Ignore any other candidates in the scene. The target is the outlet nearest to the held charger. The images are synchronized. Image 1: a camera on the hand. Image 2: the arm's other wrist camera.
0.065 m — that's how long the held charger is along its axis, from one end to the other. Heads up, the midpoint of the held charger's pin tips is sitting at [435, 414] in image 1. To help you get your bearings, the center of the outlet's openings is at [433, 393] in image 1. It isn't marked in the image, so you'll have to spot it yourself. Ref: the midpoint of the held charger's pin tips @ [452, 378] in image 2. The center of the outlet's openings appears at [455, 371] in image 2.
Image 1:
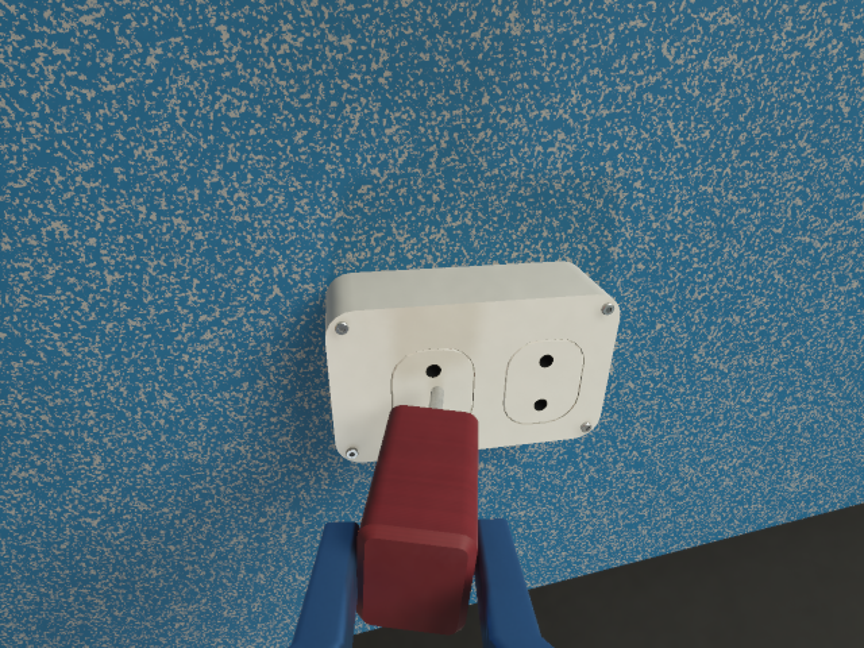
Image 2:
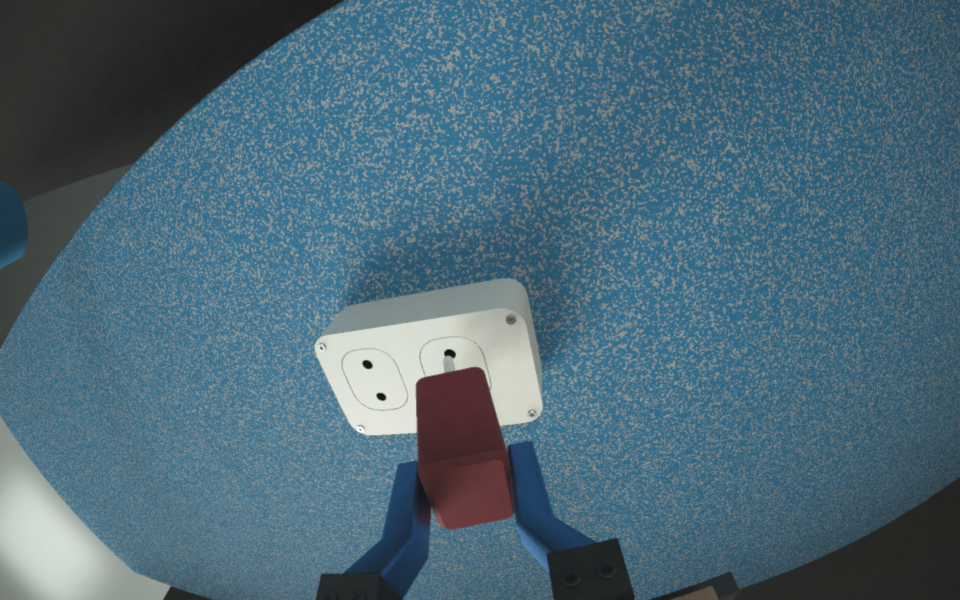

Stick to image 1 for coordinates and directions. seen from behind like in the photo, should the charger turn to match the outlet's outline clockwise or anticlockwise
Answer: anticlockwise

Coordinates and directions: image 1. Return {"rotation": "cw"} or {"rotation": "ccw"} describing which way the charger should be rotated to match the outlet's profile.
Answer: {"rotation": "ccw"}

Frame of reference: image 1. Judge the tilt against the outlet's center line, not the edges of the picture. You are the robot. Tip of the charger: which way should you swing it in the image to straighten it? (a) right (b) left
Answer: b

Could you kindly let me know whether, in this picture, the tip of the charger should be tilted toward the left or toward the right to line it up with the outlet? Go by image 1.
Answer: The tip should be tilted toward the left.

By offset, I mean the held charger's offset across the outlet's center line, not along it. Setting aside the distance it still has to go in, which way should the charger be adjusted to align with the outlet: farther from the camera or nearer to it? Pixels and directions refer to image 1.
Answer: Nearer

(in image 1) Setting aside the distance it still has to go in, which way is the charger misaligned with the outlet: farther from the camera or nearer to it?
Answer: Farther

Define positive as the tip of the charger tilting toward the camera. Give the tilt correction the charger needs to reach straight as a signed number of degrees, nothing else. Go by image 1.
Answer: 5

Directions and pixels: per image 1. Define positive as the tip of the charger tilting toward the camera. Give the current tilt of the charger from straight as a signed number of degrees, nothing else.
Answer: -5

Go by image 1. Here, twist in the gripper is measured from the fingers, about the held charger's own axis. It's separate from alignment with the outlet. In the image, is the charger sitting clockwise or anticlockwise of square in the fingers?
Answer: clockwise

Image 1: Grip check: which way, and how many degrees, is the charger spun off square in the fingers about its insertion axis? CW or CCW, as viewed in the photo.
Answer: CW 4°
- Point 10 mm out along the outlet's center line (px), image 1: [438, 411]
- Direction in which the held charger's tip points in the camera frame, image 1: [0.08, -0.44, 0.89]
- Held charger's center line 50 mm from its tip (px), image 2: [466, 462]
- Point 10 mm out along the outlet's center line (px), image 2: [451, 385]
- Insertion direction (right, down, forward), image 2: [0.11, -0.43, 0.90]
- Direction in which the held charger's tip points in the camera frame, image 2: [-0.15, -0.40, 0.91]
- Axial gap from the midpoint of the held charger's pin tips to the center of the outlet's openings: 8 mm
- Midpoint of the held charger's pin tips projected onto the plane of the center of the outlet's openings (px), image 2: [455, 367]
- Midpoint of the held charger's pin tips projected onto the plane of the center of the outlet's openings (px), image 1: [431, 399]

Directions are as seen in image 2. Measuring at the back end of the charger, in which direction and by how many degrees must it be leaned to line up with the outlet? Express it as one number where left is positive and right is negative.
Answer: +14°
